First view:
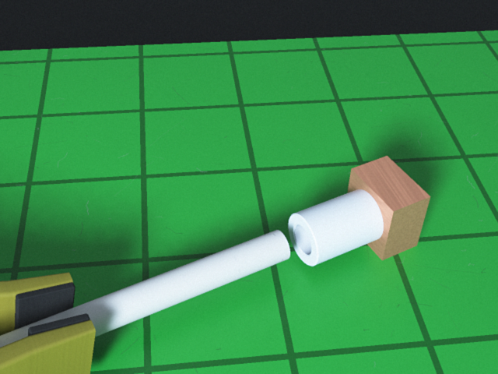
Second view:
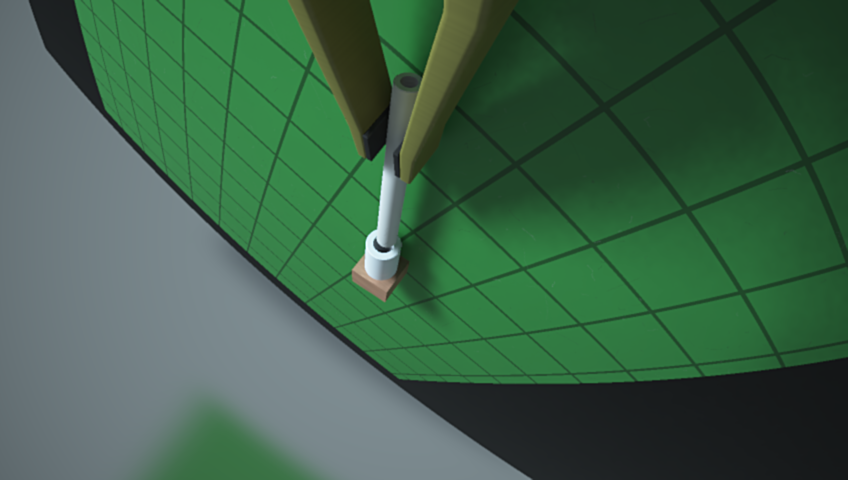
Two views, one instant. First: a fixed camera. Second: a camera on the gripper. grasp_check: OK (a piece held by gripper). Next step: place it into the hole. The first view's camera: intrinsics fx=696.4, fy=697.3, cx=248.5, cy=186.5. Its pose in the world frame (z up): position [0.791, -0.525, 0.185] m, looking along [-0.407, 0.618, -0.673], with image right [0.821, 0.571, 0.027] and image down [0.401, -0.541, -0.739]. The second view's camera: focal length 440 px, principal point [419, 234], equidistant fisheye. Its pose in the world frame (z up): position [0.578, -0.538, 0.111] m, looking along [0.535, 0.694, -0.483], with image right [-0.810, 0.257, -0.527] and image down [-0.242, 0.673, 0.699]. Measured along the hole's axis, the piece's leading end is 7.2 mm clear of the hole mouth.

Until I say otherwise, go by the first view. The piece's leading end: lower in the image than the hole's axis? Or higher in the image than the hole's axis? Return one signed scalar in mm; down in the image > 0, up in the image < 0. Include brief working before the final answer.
Leading end at [282, 244], hole at [302, 240]
Gap along the axis ≈ 7.2 mm
Pushed straight in, it lands at [300, 237]
Its miss has a component of 3.3 px up in the image
Scale that way ≈ 2.94 px/mm
Offset = 3.3 / 2.94 = 1.1 mm
=> -1.1

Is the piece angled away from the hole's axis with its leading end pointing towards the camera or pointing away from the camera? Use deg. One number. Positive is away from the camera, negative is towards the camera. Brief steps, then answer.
If it were straight, the piece would be seen about 67° from end-on
It's seen about 67° from end-on
Its rear end leans 67 - 67 = 0°
=> 0
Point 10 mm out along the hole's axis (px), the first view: [276, 250]
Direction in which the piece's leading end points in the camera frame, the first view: [0.88, -0.31, 0.37]
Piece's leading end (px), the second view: [386, 238]
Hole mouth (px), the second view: [383, 243]
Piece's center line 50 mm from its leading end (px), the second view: [394, 180]
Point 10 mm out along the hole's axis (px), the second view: [384, 234]
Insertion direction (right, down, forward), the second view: [-0.13, 0.50, 0.86]
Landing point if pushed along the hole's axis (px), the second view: [385, 245]
